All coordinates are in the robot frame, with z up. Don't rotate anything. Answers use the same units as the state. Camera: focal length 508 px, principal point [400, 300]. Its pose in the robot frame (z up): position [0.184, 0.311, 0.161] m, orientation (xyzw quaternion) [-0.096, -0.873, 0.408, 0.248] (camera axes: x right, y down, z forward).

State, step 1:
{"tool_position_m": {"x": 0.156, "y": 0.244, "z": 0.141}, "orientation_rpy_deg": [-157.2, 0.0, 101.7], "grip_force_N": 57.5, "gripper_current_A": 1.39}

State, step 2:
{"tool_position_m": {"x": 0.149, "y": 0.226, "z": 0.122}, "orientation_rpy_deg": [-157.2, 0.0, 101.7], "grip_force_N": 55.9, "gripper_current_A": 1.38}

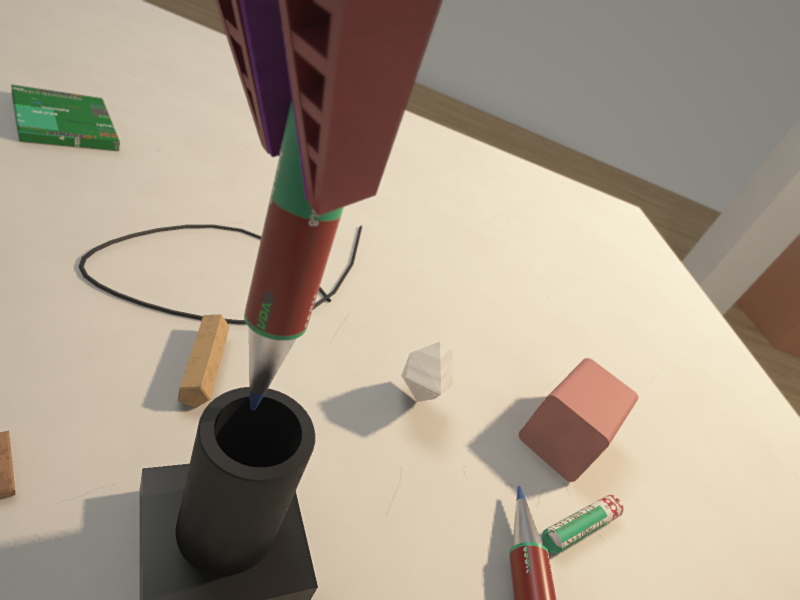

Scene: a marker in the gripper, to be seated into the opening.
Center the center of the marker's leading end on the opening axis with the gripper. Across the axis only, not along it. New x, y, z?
{"x": 0.148, "y": 0.232, "z": 0.122}
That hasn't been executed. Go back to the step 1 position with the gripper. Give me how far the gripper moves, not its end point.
{"x": 0.007, "y": 0.018, "z": 0.019}
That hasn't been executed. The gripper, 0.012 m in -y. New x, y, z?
{"x": 0.149, "y": 0.214, "z": 0.122}
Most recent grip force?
55.9 N
